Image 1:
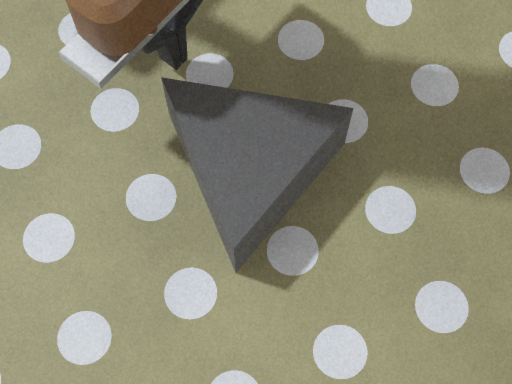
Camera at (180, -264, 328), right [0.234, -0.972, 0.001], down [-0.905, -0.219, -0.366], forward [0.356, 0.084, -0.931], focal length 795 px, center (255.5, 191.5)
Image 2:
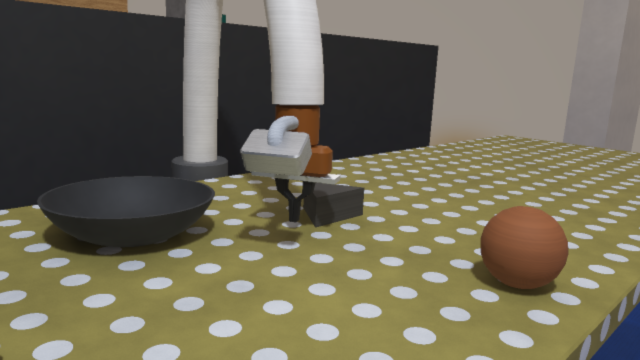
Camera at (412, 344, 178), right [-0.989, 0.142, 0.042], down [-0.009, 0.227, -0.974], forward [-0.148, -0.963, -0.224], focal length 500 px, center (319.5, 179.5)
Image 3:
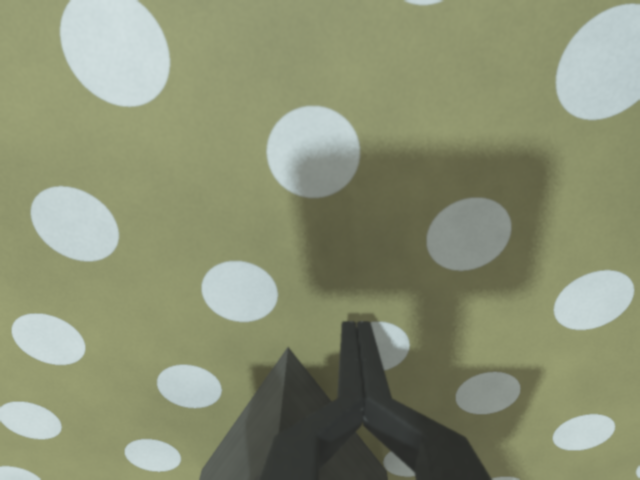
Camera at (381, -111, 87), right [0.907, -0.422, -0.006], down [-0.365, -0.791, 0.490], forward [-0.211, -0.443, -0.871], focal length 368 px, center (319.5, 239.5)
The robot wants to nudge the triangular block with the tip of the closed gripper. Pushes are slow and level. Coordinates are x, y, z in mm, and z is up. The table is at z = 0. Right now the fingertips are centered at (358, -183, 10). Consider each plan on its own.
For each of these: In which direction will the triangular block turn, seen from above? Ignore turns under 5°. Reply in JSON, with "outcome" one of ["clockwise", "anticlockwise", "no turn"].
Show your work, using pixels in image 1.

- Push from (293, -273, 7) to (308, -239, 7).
Center of mass: (249, 159)
Path: (336, 234) to (268, 183)
The line of the push goes through the center of mass.
That leaves almost no lever to turn it.
Answer: {"outcome": "no turn"}

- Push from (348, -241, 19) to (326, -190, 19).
Center of mass: (249, 159)
Path: (293, 91) to (166, 110)
Looking along the push, its line passes 28 mm right of the center of mass.
Pushing on the right turns it counterclockwise.
Answer: {"outcome": "anticlockwise"}
